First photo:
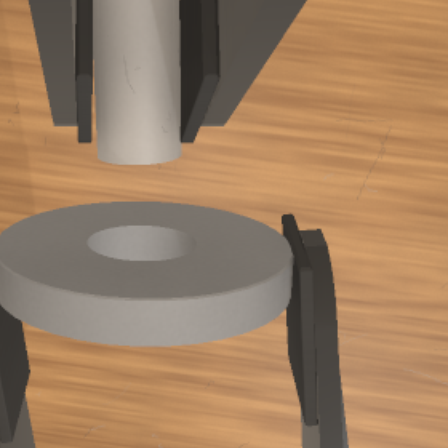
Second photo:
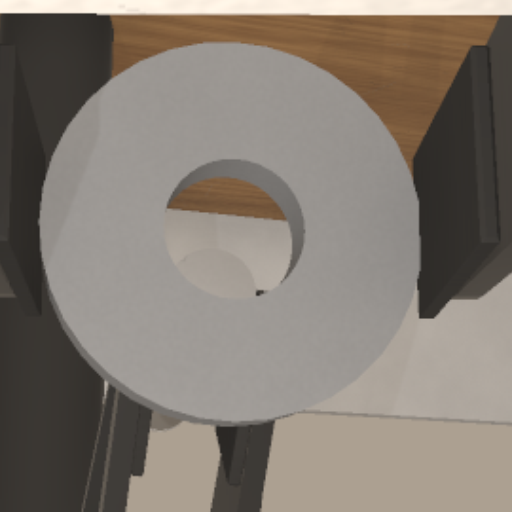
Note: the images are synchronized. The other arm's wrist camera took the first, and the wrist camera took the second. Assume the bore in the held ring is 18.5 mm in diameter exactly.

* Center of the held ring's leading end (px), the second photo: (225, 243)
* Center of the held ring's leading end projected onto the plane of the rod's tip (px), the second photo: (213, 271)
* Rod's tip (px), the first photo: (139, 154)
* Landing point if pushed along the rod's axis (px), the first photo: (138, 150)
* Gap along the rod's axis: 15.9 mm
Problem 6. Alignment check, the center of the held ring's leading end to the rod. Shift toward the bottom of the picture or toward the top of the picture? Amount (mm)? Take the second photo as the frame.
3.2 mm down
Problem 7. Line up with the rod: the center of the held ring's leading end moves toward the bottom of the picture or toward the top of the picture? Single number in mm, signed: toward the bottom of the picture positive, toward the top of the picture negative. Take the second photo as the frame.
3.2
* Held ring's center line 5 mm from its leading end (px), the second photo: (231, 233)
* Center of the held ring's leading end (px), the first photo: (141, 242)
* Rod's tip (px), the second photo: (211, 292)
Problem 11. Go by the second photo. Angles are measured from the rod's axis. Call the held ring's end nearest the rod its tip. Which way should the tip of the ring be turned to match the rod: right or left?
Right
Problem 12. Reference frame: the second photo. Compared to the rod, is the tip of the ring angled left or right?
Left.
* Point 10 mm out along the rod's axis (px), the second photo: (219, 276)
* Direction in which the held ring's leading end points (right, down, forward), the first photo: [0.00, -0.96, -0.30]
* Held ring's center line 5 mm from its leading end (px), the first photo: (141, 270)
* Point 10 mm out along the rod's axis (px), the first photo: (141, 214)
